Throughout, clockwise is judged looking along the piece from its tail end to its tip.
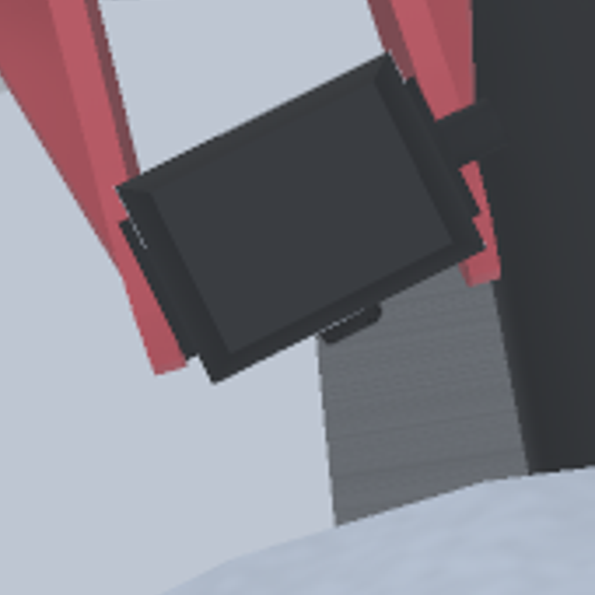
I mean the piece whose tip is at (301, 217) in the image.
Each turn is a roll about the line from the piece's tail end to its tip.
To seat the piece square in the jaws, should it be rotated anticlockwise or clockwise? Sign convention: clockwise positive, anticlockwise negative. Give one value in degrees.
-11
